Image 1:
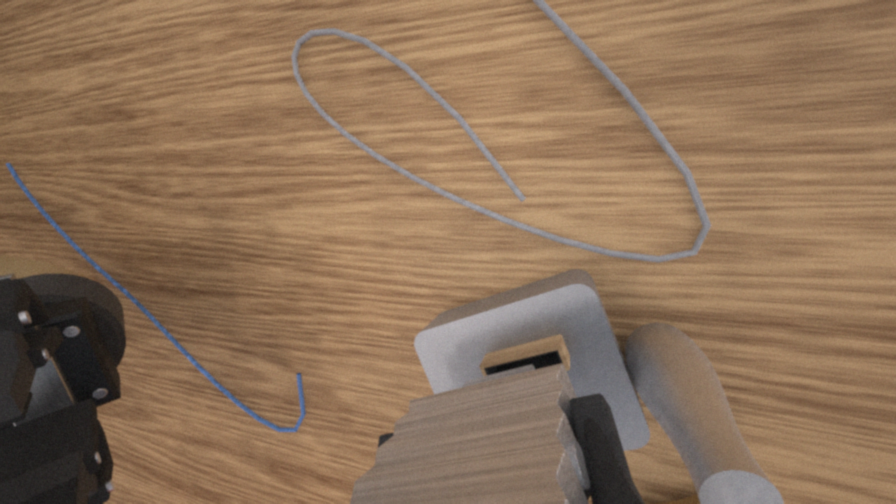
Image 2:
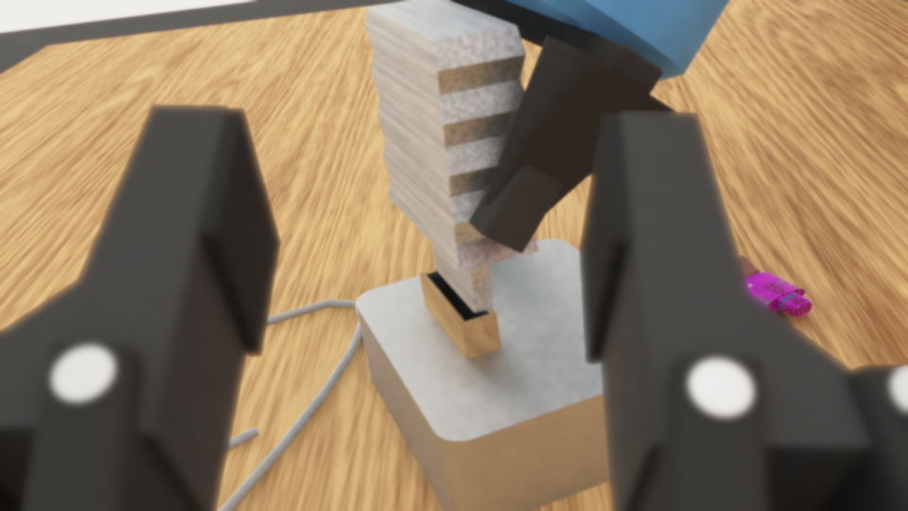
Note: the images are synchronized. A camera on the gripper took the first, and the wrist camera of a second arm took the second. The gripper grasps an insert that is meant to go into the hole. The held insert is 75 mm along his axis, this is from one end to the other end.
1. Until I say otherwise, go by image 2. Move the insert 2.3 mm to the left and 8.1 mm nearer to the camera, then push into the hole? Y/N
No. That move goes the wrong way. Move the insert 2.3 mm to the left and 8.1 mm further from the camera. Then slide it straight in.

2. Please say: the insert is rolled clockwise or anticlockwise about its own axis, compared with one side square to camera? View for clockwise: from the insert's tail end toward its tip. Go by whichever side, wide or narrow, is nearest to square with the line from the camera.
anticlockwise
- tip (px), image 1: [500, 378]
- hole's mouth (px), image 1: [522, 367]
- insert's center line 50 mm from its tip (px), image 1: [471, 481]
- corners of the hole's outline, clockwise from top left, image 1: [486, 369], [556, 352], [561, 365], [491, 381]
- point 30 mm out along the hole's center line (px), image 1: [510, 412]
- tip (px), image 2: [463, 289]
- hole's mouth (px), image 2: [456, 293]
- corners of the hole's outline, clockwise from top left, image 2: [430, 274], [446, 269], [485, 313], [466, 318]
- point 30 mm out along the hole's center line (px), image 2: [442, 198]
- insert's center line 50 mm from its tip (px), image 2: [445, 115]
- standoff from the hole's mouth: 5.4 mm
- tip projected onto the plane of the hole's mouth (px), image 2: [466, 306]
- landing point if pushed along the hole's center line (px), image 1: [503, 371]
